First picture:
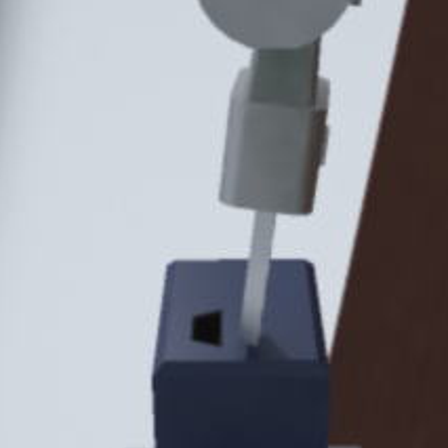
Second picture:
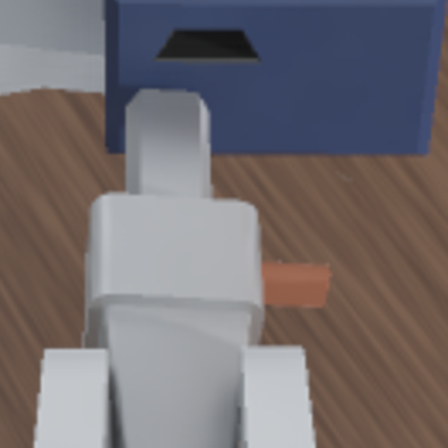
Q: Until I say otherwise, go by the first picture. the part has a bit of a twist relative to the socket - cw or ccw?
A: cw
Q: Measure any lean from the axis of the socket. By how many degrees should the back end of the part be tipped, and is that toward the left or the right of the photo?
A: 7°, toward the left.
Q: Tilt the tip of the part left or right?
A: Right
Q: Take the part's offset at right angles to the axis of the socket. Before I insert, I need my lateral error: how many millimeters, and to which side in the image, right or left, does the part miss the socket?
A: 5 mm, right
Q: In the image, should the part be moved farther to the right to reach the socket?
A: No
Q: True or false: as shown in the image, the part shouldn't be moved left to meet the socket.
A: False
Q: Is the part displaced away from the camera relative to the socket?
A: No
